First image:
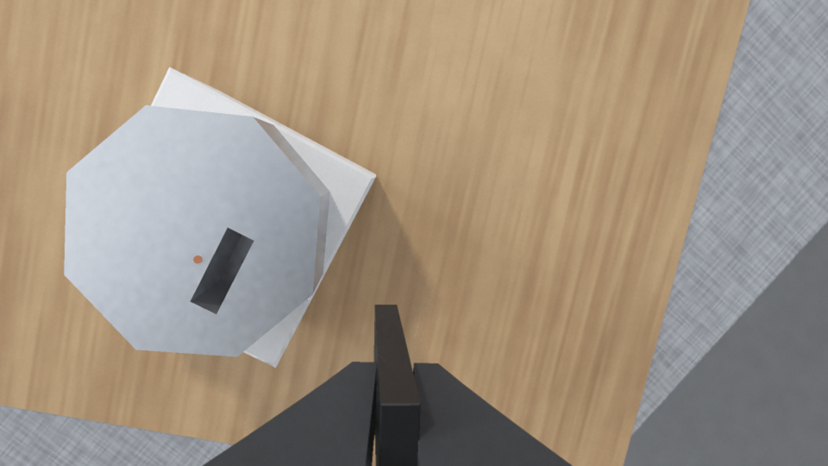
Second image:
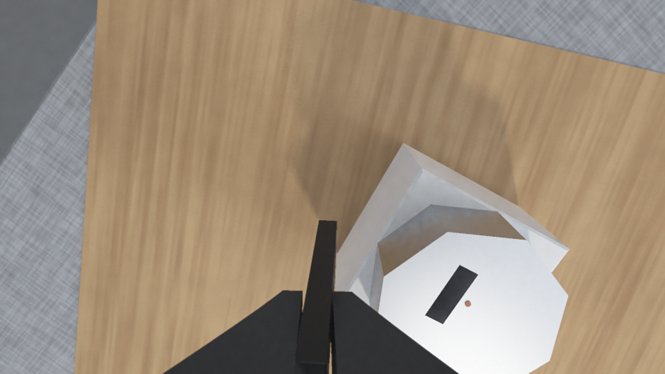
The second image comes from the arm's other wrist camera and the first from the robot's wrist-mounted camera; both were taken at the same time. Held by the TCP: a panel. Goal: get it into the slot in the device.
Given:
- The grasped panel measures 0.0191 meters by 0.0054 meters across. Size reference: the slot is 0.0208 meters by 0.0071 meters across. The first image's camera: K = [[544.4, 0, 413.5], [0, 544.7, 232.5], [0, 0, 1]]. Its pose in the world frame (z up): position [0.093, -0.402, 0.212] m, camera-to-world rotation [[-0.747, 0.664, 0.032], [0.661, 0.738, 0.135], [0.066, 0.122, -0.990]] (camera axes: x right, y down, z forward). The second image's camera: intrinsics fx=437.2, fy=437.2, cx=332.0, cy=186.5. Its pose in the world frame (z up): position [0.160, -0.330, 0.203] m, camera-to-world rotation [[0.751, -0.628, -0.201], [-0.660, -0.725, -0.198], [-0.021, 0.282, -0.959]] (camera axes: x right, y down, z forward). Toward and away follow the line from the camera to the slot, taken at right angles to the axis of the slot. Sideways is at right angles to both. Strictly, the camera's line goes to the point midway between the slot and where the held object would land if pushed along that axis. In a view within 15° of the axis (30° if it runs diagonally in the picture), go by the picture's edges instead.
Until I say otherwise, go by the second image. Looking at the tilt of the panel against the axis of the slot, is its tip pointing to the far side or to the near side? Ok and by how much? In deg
2 degrees to the near side
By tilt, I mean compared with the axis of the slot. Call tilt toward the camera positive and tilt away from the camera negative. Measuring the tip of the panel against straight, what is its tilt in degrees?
+2°
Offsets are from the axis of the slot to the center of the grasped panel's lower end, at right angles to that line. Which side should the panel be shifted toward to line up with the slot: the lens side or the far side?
the far side
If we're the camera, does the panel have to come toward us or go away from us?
away from us
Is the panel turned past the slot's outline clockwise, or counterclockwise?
counterclockwise
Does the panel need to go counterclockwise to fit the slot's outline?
No
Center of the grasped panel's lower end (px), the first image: [385, 342]
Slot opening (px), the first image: [222, 271]
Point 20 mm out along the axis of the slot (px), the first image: [194, 289]
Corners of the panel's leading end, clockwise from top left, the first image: [374, 304], [396, 304], [395, 380], [373, 380]
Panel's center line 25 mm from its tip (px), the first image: [389, 379]
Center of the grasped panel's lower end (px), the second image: [327, 249]
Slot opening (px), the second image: [451, 295]
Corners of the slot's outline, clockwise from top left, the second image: [459, 264], [478, 274], [443, 324], [424, 315]
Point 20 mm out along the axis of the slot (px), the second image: [468, 332]
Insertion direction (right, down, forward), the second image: [0.02, -0.28, 0.96]
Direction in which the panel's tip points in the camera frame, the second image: [0.04, -0.31, 0.95]
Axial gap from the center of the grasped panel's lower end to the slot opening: 0.45 cm
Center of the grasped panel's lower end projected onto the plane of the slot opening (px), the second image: [327, 243]
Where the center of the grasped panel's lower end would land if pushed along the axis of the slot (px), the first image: [384, 337]
